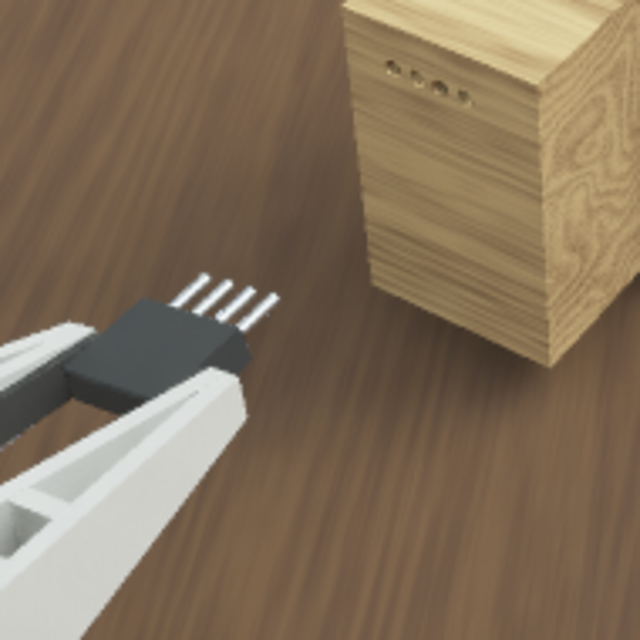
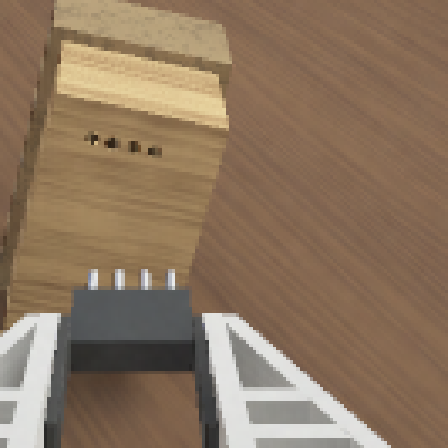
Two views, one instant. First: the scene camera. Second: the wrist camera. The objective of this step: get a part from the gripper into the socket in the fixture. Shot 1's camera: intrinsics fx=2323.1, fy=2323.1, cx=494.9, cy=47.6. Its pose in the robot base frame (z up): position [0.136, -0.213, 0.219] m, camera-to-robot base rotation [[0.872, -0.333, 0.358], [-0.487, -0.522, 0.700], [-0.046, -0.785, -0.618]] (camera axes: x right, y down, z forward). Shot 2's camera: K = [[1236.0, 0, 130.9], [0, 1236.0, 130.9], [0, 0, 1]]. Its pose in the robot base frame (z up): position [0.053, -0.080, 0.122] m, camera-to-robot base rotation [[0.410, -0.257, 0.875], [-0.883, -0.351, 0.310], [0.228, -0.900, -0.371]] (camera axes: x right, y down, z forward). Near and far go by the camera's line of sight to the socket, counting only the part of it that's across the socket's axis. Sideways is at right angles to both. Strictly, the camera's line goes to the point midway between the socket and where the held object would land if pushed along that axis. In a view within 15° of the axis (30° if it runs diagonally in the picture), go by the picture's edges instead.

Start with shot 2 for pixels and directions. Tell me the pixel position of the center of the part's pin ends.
(131, 274)
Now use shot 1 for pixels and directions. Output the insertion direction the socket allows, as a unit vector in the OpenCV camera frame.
[0.58, -0.53, 0.63]
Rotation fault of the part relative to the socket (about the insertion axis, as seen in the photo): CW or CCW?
CCW
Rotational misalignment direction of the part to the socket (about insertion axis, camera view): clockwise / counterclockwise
counterclockwise
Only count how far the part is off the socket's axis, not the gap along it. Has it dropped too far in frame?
Yes
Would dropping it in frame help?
No
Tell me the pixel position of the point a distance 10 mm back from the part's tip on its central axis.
(179, 343)
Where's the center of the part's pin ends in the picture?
(240, 288)
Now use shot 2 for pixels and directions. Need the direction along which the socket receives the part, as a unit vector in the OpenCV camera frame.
[-0.01, -0.38, 0.92]
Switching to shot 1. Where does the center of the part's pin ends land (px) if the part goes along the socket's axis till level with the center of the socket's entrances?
(439, 104)
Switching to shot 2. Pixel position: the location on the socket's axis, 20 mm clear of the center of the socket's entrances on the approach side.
(124, 199)
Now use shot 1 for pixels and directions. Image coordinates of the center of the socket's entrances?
(428, 83)
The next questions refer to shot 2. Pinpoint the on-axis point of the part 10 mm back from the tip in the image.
(131, 314)
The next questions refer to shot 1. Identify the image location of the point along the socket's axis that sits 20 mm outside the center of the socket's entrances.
(324, 177)
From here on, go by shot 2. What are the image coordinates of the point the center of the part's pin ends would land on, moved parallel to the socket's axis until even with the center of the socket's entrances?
(128, 162)
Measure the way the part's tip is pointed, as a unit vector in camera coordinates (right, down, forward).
[0.00, -0.39, 0.92]
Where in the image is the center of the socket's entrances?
(123, 146)
